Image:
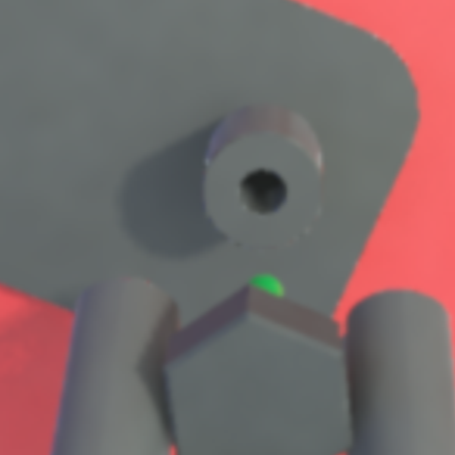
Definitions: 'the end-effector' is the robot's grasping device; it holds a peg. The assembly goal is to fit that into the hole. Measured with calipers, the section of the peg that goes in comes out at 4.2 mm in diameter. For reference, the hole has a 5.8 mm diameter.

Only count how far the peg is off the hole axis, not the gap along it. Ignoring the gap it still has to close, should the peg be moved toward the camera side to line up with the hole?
Yes
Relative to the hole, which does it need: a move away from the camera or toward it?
toward
